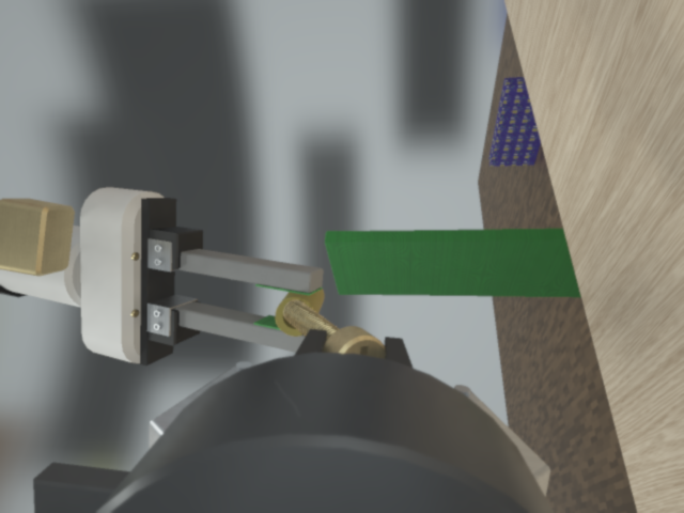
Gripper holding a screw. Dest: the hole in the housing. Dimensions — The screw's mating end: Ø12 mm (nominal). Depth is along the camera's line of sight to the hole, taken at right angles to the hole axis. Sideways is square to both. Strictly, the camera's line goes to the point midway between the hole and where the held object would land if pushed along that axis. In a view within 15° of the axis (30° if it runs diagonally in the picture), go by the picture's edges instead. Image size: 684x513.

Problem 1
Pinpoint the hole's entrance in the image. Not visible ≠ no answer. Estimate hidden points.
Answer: [295, 317]
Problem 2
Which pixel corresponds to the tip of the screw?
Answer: [294, 310]
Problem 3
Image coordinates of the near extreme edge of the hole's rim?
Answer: [301, 306]
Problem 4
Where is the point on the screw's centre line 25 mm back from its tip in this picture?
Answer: [314, 327]
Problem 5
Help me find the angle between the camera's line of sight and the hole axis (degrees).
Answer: 20°
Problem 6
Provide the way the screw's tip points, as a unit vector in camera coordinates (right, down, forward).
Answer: [-0.46, -0.19, 0.87]
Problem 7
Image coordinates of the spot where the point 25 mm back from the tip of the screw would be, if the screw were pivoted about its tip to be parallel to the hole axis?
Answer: [284, 326]
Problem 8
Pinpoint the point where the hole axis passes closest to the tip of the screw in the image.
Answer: [293, 319]
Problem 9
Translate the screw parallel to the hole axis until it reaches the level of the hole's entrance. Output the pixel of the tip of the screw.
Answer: [295, 308]
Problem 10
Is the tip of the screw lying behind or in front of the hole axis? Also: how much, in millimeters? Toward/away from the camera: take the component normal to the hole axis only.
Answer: in front, 4 mm
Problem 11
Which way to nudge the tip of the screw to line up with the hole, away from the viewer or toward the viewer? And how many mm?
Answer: away, 4 mm
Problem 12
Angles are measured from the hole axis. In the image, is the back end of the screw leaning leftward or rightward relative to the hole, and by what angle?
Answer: Rightward, 28°
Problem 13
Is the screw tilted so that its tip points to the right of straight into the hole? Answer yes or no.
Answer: no
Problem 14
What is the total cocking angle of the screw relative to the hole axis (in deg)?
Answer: 31°
